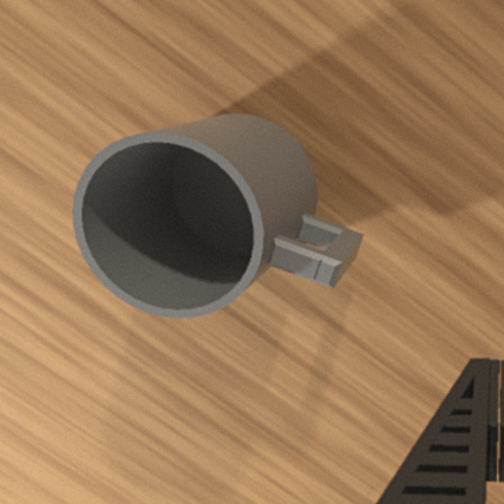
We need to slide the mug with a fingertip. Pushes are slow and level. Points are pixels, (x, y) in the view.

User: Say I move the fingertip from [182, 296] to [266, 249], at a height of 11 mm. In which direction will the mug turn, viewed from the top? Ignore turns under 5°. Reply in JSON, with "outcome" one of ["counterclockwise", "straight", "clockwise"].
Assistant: {"outcome": "counterclockwise"}
